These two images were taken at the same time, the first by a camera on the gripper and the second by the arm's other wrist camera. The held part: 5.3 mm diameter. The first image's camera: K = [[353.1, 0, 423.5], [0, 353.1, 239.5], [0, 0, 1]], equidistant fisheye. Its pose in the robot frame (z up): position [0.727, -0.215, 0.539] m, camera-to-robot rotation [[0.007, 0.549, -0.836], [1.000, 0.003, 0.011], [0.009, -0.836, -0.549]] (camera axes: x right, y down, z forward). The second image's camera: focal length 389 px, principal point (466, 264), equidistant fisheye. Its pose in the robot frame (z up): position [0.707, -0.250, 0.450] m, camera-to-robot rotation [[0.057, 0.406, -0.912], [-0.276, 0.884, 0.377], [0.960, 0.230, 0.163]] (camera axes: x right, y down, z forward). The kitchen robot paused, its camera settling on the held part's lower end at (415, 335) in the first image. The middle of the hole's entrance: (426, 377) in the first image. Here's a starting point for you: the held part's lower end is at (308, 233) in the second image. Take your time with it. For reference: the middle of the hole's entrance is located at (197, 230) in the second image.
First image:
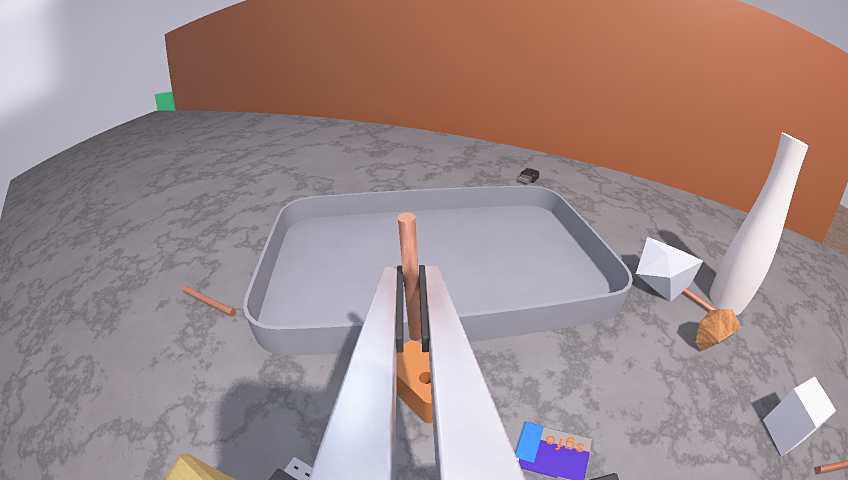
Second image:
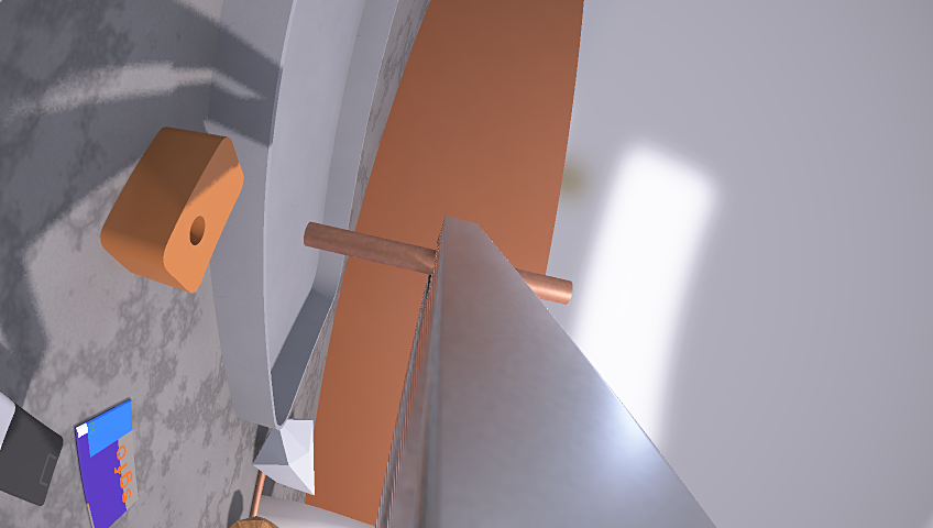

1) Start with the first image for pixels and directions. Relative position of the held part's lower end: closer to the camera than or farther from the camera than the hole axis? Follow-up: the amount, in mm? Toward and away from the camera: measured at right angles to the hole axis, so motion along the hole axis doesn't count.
farther, 2 mm
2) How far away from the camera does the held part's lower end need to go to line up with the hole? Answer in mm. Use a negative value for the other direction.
-2
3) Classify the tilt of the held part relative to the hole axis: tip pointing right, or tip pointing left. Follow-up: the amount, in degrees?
right, 2°
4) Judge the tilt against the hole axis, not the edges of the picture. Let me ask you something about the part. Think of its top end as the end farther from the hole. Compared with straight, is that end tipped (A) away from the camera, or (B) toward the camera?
B
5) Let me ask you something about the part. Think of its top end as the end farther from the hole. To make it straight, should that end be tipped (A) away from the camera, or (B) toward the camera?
A
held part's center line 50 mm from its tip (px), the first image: (408, 237)
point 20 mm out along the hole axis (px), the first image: (427, 351)
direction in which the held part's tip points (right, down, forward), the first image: [0.03, 0.79, 0.61]
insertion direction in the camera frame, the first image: [-0.01, 0.84, 0.55]
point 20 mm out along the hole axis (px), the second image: (272, 250)
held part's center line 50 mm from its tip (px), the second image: (535, 285)
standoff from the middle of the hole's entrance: 27 mm
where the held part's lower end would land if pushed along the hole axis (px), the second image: (203, 208)
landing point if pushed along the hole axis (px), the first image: (416, 373)
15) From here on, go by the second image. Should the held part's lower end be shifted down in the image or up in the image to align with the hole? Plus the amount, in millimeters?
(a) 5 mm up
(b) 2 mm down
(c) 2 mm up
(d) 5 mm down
d
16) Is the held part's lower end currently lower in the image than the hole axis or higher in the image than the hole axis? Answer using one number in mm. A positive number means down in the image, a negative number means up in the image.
-5
